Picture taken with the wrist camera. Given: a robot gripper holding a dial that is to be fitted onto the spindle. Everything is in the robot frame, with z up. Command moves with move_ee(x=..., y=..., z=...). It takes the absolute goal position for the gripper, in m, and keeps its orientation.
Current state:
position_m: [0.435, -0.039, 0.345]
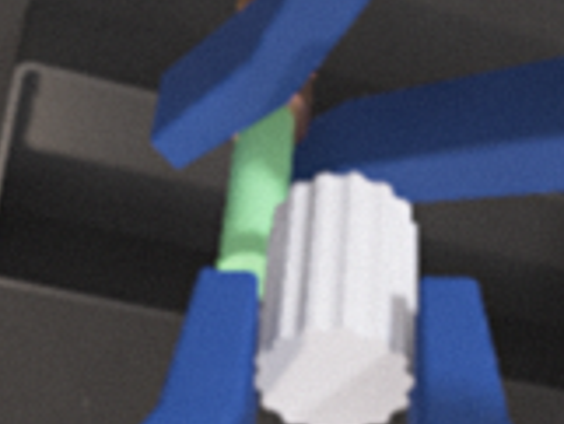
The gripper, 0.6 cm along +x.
move_ee(x=0.441, y=-0.039, z=0.345)
